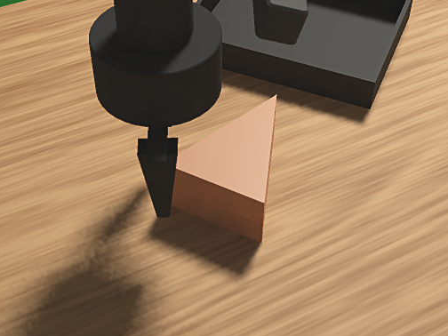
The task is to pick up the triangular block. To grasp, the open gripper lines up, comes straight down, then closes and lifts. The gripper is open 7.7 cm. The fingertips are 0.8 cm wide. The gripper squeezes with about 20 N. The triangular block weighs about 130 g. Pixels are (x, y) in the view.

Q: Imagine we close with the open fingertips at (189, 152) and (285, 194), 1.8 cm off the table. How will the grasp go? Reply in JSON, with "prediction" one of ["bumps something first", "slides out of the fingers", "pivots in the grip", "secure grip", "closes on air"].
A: {"prediction": "secure grip"}
